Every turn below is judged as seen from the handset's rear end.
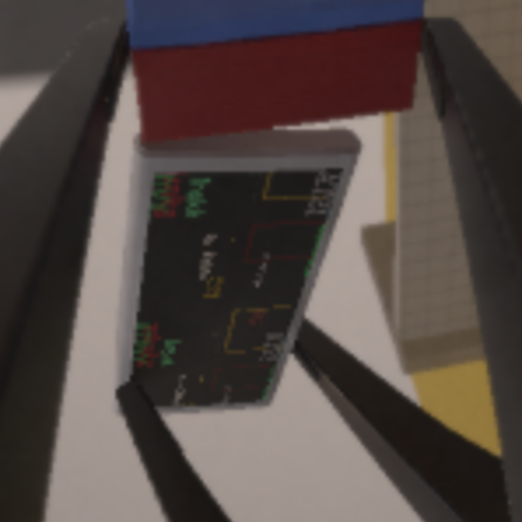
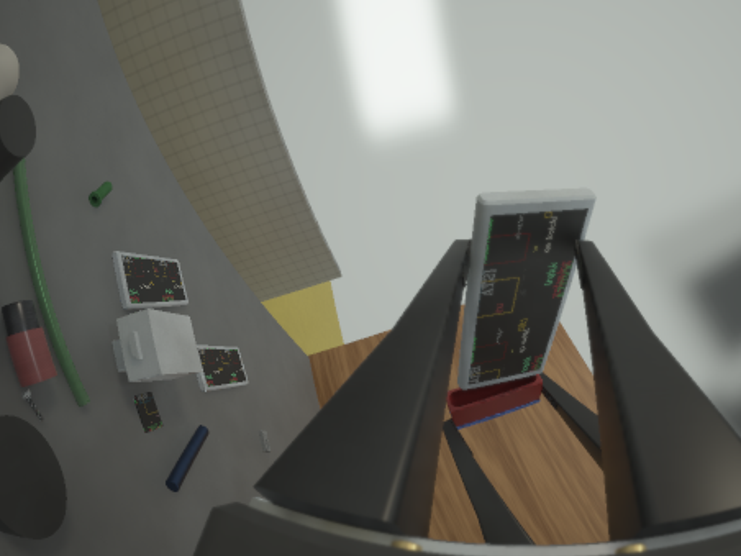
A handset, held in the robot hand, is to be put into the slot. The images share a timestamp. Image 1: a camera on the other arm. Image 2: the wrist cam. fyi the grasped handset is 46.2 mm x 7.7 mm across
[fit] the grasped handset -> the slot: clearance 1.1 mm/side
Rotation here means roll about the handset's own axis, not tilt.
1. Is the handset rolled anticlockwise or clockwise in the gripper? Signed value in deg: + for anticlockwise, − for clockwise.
23
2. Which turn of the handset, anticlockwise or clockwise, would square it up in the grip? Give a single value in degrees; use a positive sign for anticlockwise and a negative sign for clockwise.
-23
